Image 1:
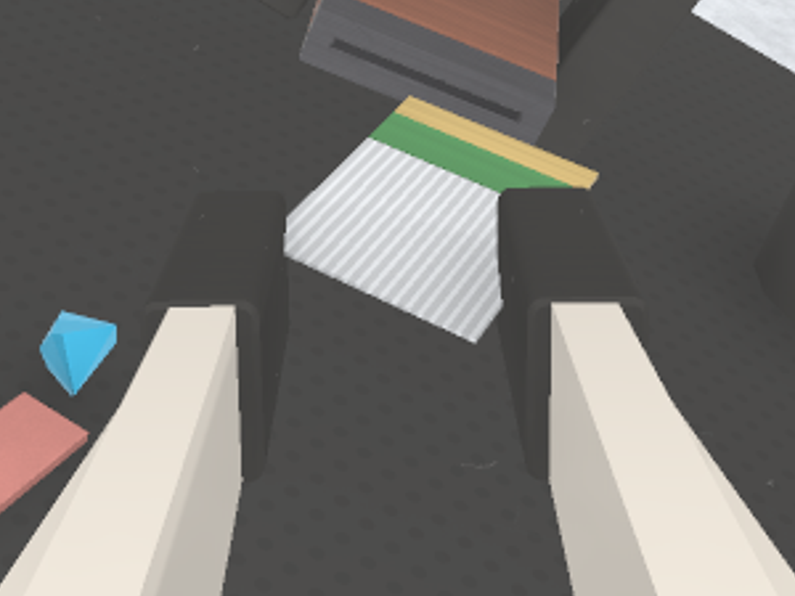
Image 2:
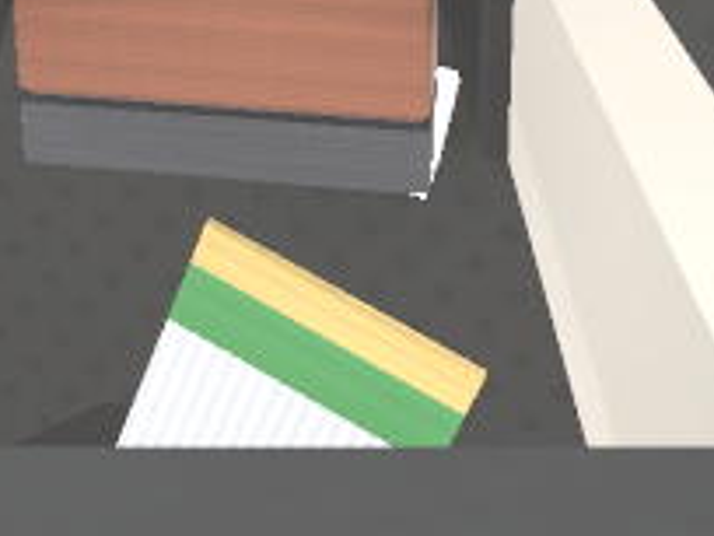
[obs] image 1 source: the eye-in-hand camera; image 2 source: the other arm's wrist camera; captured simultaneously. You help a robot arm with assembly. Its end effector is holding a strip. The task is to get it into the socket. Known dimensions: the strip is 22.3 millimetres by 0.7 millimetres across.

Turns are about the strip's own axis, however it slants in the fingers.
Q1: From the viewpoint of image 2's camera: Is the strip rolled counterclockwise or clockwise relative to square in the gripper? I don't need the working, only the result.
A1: counterclockwise

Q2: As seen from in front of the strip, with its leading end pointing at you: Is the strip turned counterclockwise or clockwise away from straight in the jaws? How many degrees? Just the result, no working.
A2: 11.2 degrees counterclockwise
